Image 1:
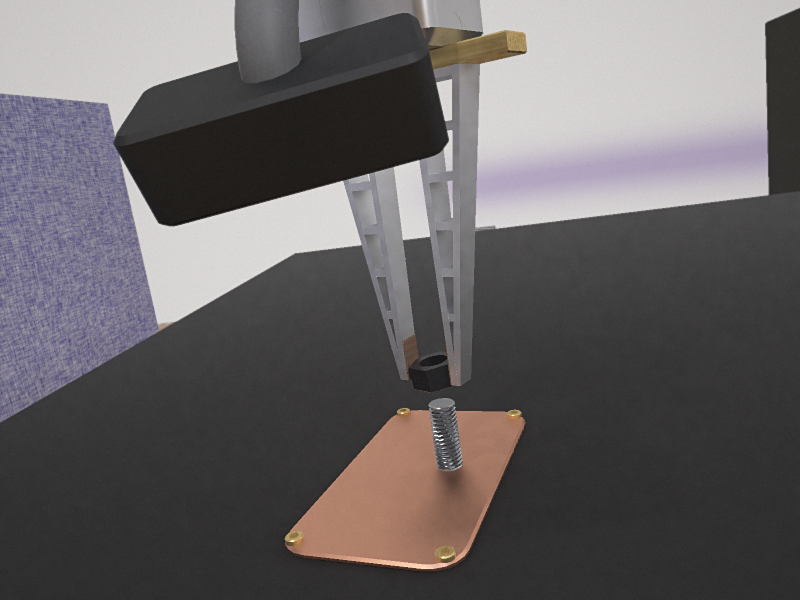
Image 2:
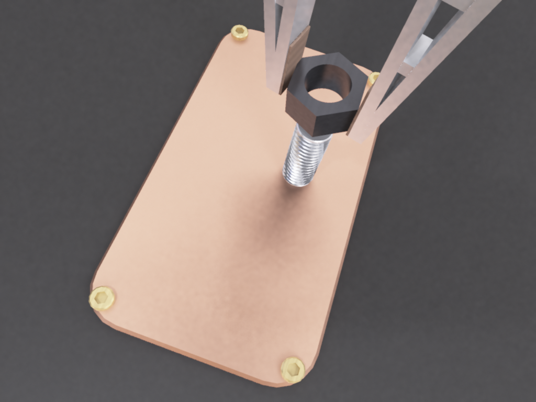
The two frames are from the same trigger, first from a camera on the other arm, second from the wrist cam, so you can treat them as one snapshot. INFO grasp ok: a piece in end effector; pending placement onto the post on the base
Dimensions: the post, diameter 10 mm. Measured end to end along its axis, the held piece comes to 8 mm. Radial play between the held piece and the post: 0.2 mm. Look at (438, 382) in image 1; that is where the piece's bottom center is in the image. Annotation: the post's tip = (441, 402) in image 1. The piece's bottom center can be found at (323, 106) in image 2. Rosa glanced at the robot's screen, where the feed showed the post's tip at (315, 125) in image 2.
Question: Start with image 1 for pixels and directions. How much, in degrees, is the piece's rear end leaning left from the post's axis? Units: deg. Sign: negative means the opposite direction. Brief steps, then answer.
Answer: Bottom at (438, 382)
10 mm back along its center line: (432, 356)
If it were straight, that would be at (435, 356)
The difference has a component of 3.0 px left
At about 2.78 px/mm, that's 3.0 / 2.78 = 1.1 mm
Its rear end leans asin(1.1 / 10) = 6° that way, so its bottom points right
Answer: 6
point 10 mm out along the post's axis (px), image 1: (438, 377)
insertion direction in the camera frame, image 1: [0.14, 0.97, 0.21]
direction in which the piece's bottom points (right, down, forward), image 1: [0.25, 0.94, 0.22]
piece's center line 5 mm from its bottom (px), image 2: (325, 93)
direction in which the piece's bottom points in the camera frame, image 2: [-0.01, 0.41, 0.91]
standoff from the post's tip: 8.0 mm
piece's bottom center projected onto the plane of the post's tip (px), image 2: (315, 125)
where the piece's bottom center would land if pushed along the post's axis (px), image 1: (441, 402)
